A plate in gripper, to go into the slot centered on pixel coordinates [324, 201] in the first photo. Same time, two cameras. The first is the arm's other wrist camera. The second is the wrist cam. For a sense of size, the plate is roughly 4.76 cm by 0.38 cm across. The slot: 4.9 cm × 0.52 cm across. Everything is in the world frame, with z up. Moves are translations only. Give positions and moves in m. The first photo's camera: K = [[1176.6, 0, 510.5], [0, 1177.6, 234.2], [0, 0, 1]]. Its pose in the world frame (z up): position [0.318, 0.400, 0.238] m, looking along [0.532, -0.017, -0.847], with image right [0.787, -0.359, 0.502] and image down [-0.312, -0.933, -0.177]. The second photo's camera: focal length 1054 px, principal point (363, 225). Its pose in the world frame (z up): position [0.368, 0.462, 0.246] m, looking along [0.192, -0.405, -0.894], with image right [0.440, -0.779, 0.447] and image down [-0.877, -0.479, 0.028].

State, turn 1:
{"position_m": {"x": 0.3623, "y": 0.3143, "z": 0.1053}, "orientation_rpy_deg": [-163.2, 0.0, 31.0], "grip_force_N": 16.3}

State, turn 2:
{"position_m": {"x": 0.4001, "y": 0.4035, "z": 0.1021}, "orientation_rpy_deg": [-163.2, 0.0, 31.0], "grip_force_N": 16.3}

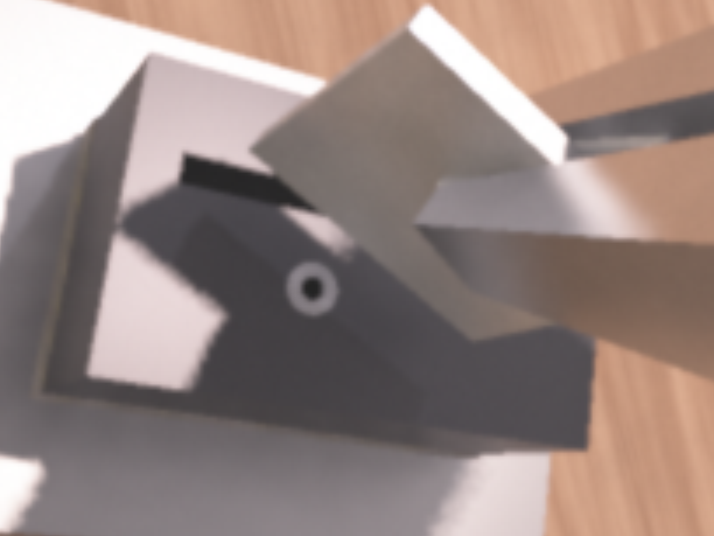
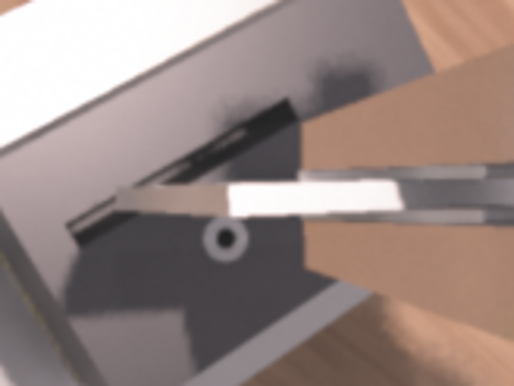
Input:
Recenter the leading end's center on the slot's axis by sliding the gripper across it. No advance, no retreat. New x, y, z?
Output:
{"x": 0.4003, "y": 0.4125, "z": 0.1021}
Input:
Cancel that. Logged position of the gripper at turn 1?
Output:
{"x": 0.3623, "y": 0.3143, "z": 0.1053}
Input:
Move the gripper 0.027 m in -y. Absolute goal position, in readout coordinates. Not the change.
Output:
{"x": 0.4001, "y": 0.3765, "z": 0.1021}
